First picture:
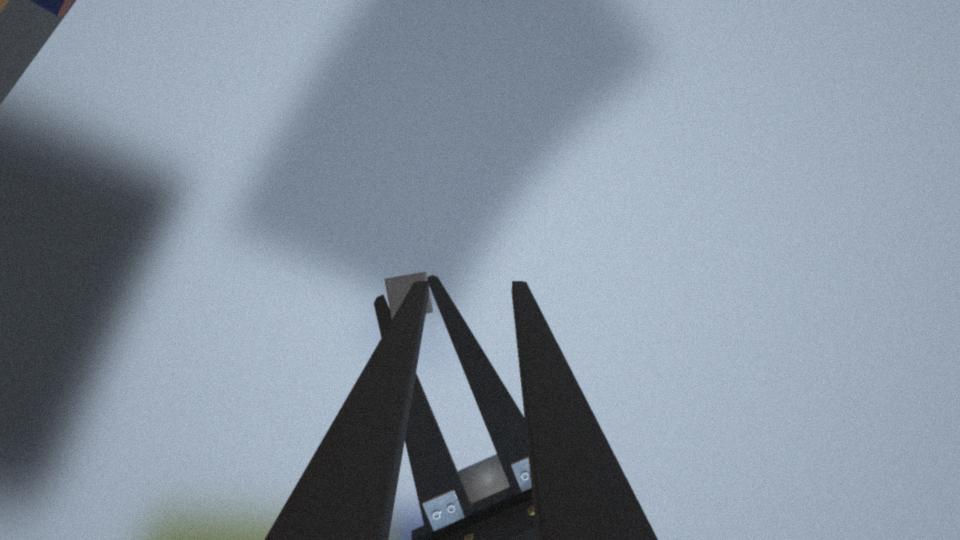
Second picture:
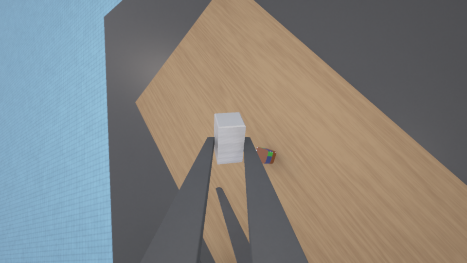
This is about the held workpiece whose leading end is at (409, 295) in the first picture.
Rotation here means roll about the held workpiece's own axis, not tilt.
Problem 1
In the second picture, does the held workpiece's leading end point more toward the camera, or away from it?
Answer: Away
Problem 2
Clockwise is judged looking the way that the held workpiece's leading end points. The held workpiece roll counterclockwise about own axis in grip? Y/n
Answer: Yes
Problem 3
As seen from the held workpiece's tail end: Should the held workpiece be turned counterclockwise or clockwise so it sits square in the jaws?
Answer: Clockwise
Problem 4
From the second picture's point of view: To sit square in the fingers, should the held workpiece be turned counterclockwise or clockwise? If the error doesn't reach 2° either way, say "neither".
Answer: Clockwise
